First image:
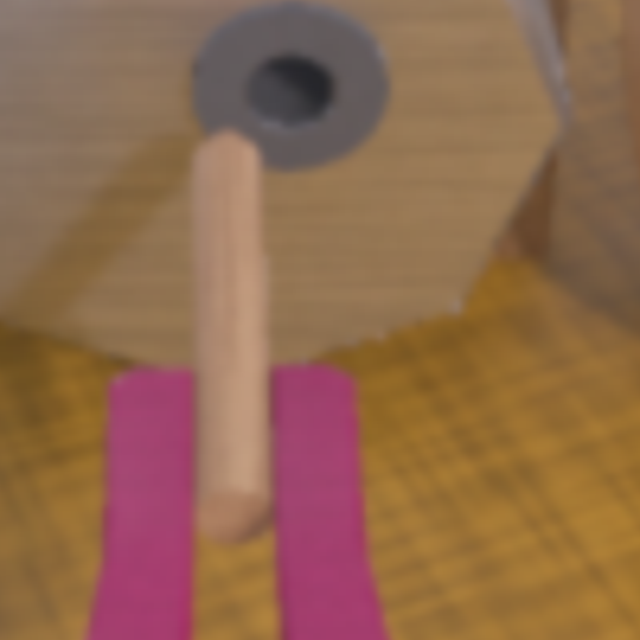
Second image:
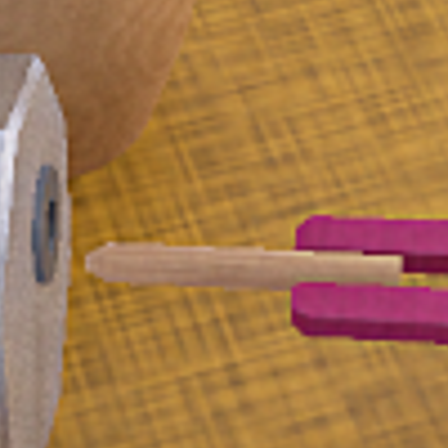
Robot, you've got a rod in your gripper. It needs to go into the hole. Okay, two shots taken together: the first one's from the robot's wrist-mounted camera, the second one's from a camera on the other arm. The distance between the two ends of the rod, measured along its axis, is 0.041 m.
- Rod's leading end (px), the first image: [226, 139]
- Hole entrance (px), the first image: [290, 93]
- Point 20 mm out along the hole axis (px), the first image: [300, 253]
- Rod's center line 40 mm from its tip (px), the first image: [234, 509]
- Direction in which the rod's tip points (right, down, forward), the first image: [-0.01, -0.53, 0.85]
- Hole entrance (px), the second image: [51, 225]
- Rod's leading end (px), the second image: [84, 261]
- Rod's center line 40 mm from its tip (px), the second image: [393, 275]
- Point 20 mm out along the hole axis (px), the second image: [202, 231]
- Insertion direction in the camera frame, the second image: [-0.99, -0.06, 0.09]
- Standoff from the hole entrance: 5.0 mm
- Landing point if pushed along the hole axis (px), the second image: [47, 259]
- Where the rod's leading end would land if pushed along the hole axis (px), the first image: [225, 101]
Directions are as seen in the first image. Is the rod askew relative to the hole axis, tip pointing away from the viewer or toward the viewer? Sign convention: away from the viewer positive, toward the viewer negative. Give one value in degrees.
0.0
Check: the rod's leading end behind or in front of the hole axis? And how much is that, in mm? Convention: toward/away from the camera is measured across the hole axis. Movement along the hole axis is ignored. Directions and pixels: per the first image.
Behind, 0.6 mm
